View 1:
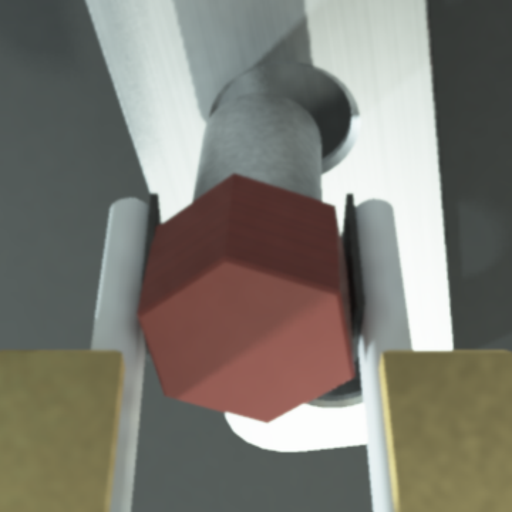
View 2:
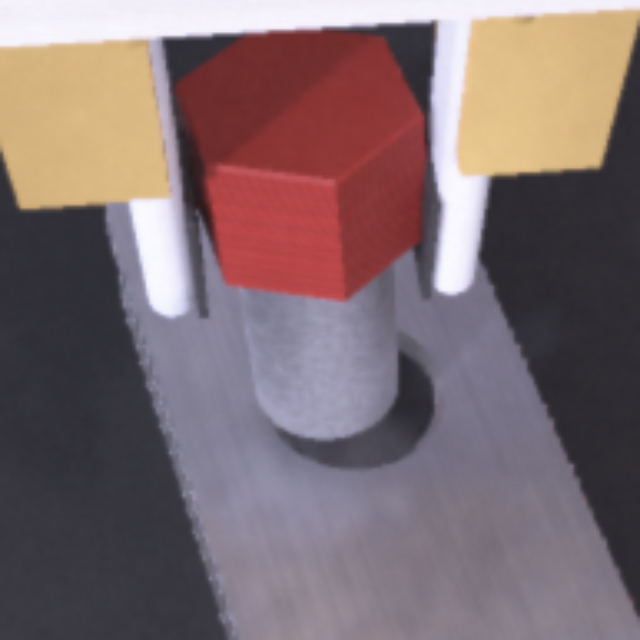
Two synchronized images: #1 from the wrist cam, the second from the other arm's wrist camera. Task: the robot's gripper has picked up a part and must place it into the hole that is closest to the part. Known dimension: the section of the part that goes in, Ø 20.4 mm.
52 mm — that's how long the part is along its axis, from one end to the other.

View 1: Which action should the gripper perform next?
Swing the part's rear end 2° right and 6° away from the camera, pivoting on its tip. Shift the part 4.0 mm right. Then slide it straight in.
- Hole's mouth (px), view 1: (284, 125)
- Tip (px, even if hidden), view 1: (262, 138)
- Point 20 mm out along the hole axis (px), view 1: (287, 200)
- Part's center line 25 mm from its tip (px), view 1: (256, 224)
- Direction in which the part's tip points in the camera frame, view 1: [0.04, -0.56, 0.83]
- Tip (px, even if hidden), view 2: (328, 392)
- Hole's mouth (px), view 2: (354, 392)
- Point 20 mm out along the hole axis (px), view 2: (354, 305)
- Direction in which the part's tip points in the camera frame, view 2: [0.00, 0.53, 0.85]
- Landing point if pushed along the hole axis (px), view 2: (328, 401)
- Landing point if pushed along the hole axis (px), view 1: (261, 131)
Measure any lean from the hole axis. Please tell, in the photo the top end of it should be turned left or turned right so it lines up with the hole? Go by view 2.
right
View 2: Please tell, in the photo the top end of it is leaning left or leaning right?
left
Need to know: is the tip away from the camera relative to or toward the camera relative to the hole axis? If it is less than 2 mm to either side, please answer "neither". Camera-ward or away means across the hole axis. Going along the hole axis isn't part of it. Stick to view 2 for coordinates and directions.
neither
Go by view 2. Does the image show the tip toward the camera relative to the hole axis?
Yes
